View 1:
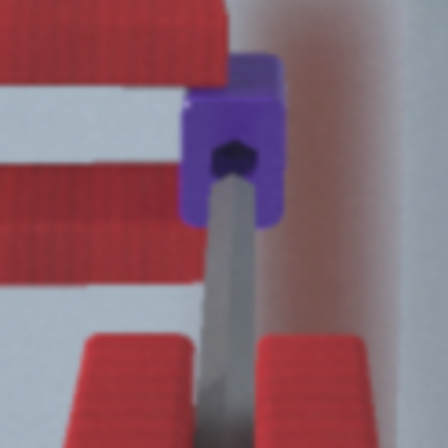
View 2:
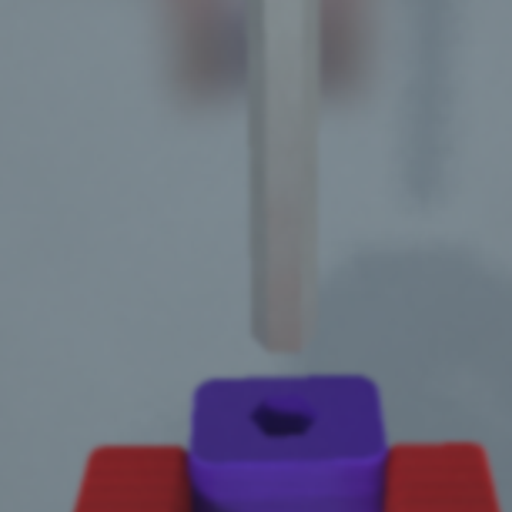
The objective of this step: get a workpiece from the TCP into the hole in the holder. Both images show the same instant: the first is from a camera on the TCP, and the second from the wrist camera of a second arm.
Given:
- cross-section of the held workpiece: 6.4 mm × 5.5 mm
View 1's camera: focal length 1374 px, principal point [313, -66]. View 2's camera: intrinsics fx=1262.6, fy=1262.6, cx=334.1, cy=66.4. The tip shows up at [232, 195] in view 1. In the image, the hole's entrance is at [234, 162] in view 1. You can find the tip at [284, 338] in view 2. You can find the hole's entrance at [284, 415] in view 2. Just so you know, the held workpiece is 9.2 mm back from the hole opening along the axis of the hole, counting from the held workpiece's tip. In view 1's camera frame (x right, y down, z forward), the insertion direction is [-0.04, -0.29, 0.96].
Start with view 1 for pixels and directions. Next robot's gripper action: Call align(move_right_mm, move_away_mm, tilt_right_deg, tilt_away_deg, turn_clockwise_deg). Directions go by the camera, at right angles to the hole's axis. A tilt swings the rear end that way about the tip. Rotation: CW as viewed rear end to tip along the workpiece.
align(0.0, 0.0, 0, 0, 0)
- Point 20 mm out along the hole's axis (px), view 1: [231, 238]
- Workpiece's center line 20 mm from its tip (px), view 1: [229, 279]
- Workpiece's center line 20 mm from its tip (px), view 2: [283, 155]
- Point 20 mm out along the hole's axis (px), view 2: [283, 242]
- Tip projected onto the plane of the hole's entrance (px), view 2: [284, 415]
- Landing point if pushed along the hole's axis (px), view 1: [234, 162]
